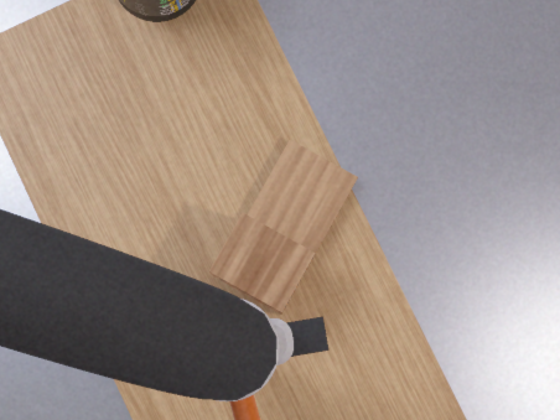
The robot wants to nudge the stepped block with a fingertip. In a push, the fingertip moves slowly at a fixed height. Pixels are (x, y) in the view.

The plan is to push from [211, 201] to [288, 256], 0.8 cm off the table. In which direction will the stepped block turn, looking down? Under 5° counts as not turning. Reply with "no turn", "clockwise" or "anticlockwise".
clockwise
